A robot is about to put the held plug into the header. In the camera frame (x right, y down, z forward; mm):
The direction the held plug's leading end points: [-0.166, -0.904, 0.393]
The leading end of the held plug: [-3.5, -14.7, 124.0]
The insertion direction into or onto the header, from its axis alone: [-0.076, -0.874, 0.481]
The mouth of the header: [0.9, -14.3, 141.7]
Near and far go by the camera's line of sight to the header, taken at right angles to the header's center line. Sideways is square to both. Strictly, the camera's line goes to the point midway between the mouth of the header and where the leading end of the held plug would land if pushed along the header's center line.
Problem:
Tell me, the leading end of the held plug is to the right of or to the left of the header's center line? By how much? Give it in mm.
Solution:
left, 4.3 mm

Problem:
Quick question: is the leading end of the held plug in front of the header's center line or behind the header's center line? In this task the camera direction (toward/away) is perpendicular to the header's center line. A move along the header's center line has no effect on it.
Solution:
in front

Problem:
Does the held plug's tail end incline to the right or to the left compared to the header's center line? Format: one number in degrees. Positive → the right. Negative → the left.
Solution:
5

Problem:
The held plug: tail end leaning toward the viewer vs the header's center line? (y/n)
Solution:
no
